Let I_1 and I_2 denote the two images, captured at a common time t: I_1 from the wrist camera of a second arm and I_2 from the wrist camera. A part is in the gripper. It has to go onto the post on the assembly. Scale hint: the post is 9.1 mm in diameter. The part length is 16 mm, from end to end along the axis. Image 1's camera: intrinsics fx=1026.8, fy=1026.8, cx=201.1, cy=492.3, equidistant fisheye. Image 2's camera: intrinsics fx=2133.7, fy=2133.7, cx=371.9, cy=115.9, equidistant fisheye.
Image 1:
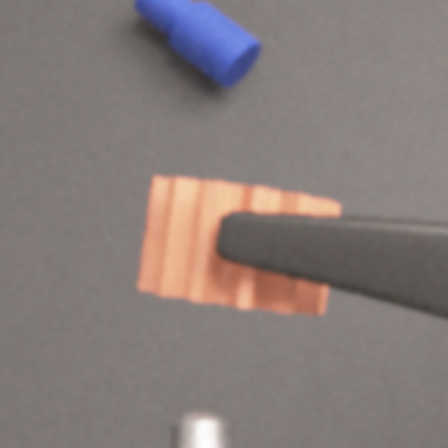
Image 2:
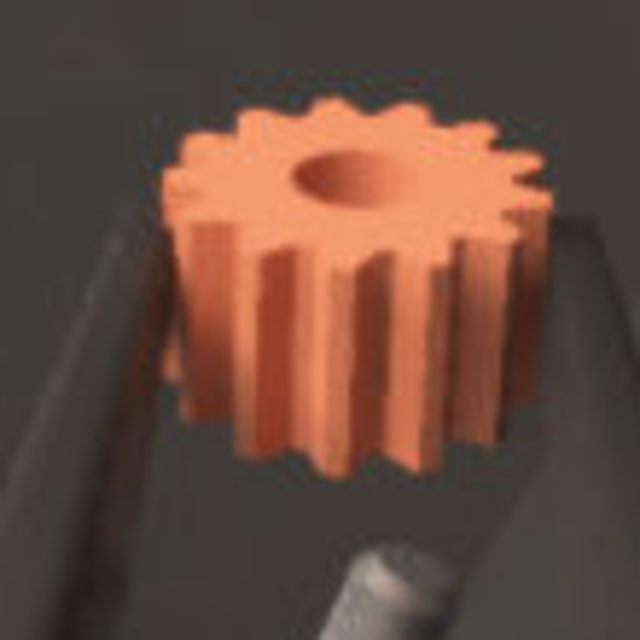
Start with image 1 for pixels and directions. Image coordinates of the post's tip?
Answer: (200, 416)

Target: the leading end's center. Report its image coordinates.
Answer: (230, 300)

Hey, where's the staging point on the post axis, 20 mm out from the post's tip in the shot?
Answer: (200, 290)

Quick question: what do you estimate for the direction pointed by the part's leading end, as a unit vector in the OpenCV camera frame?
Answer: [-0.14, 0.96, 0.24]

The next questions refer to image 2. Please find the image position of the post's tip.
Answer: (415, 567)

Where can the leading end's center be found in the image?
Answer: (351, 374)

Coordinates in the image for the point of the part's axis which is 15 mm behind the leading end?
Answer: (357, 190)

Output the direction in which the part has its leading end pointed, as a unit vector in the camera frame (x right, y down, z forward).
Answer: [-0.04, 0.91, 0.41]

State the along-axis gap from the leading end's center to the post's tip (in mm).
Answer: 15 mm

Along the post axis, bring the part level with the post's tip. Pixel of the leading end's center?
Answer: (278, 545)

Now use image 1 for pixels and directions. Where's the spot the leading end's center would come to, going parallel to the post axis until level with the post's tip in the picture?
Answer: (231, 404)

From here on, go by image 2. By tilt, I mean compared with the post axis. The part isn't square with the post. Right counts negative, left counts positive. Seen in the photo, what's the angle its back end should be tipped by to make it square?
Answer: -17°

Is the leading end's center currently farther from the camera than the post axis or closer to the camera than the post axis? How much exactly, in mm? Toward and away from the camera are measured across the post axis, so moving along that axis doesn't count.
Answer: Closer, 6 mm

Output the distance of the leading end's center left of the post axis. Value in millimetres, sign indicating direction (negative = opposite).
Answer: +10

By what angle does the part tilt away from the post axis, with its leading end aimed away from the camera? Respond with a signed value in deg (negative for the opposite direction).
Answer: +11

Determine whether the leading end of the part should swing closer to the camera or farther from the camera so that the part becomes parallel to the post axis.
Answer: Closer

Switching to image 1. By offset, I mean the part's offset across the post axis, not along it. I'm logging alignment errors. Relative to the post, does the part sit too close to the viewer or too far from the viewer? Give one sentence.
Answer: It sits too close to the viewer.
